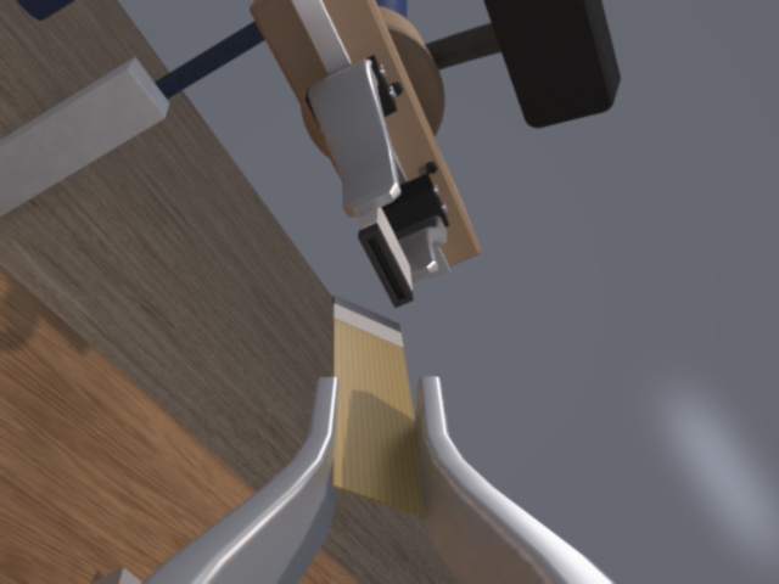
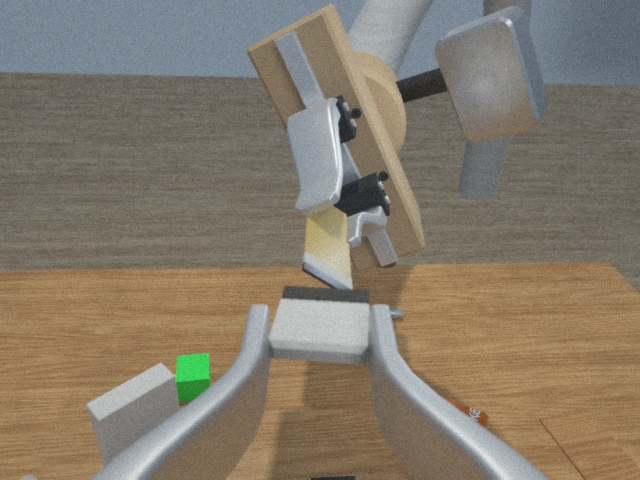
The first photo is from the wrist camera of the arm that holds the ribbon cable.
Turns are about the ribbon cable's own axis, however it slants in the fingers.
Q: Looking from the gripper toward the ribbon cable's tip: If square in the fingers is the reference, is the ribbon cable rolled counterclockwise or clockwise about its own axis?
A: Clockwise
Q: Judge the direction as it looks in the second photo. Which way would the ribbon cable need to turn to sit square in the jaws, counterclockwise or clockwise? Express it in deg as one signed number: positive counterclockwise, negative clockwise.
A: -30
